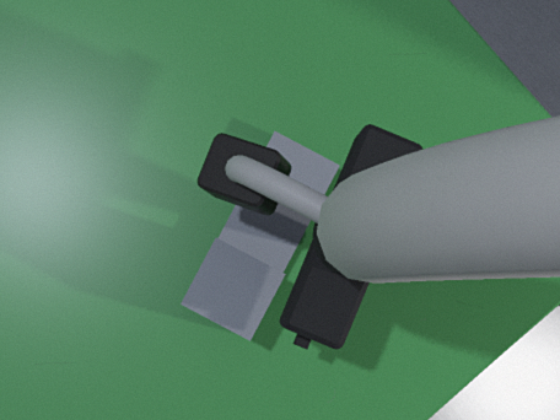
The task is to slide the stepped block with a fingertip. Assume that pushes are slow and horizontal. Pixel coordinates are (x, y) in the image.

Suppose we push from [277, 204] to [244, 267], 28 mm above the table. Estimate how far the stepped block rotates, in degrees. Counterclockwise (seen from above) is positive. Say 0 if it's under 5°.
0
